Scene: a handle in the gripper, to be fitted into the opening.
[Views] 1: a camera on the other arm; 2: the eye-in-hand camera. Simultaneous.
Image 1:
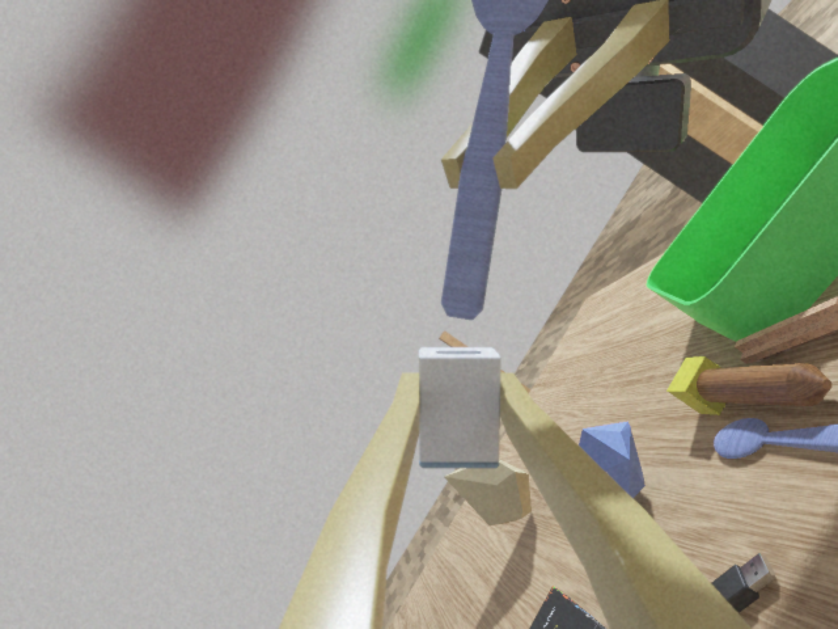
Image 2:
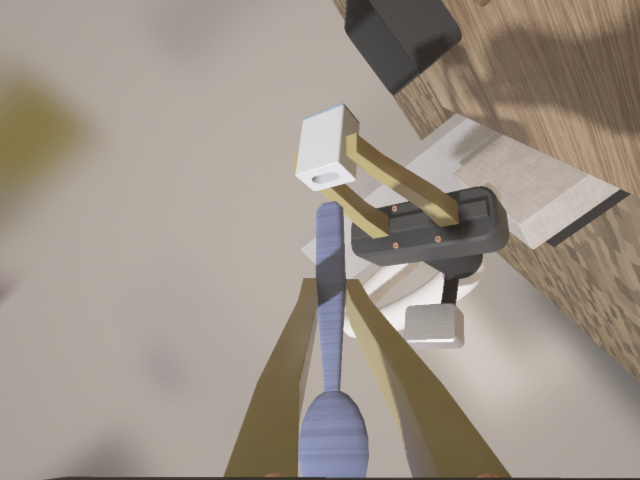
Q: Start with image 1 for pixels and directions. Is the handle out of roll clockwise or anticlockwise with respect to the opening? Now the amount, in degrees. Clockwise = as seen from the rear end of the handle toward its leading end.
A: 16 degrees clockwise

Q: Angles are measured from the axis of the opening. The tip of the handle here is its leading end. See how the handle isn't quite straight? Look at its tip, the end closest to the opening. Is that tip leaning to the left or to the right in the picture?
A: Left

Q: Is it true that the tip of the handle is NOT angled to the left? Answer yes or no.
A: no

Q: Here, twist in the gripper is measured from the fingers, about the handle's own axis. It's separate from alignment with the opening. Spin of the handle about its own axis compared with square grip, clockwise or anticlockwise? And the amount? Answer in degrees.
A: 21 degrees anticlockwise

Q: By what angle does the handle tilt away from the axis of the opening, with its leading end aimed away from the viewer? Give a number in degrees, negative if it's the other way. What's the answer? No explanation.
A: -4

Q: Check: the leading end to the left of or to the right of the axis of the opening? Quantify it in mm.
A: 0.4 mm right

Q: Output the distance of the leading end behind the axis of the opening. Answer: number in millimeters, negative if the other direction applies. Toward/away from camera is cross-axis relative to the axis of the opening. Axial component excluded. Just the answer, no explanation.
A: -6.0

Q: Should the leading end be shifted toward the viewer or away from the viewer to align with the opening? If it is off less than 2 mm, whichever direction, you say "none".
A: away
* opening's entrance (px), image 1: (458, 352)
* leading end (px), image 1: (459, 318)
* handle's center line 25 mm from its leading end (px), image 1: (471, 244)
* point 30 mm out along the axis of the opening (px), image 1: (459, 265)
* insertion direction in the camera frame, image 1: [0.00, 0.99, 0.10]
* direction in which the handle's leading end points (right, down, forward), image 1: [-0.15, 0.99, 0.04]
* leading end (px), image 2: (329, 204)
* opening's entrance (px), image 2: (325, 178)
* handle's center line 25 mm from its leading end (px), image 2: (330, 245)
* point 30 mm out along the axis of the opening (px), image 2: (320, 229)
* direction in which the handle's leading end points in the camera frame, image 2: [0.00, -0.86, 0.52]
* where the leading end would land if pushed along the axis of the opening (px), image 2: (331, 183)
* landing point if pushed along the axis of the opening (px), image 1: (459, 355)

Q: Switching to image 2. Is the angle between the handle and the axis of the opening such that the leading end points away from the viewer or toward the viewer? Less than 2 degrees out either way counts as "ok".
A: away

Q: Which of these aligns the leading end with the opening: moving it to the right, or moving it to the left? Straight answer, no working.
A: left
